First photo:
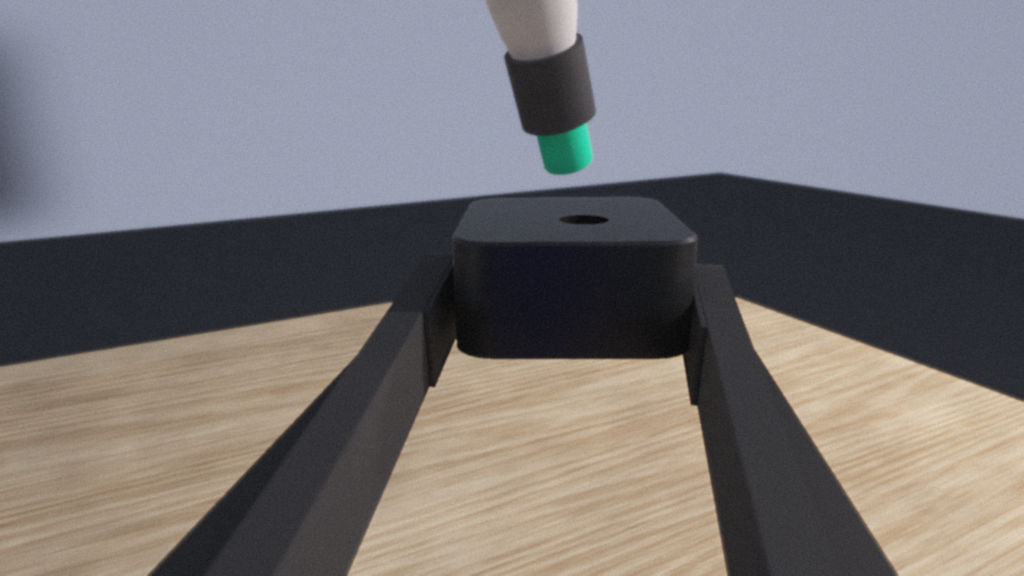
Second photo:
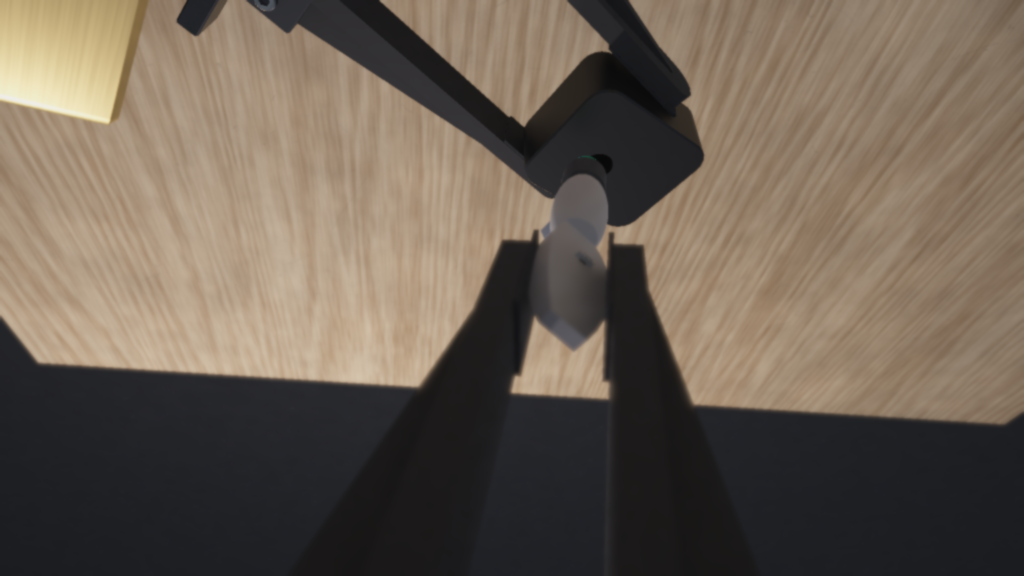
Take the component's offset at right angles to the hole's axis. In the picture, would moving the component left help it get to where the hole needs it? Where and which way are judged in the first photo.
No
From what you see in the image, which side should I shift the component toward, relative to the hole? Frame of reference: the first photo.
The right
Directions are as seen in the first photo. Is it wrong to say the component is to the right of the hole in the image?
Yes
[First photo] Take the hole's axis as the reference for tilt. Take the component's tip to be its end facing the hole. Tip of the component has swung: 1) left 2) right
2
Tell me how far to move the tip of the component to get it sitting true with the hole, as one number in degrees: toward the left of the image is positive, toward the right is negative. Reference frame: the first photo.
12°
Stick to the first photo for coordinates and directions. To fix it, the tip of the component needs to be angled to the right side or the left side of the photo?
It needs to be angled to the left side.
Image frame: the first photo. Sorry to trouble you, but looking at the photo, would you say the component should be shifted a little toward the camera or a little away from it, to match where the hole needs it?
away
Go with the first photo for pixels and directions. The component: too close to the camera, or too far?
Too close
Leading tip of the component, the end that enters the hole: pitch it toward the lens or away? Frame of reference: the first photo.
Toward the lens
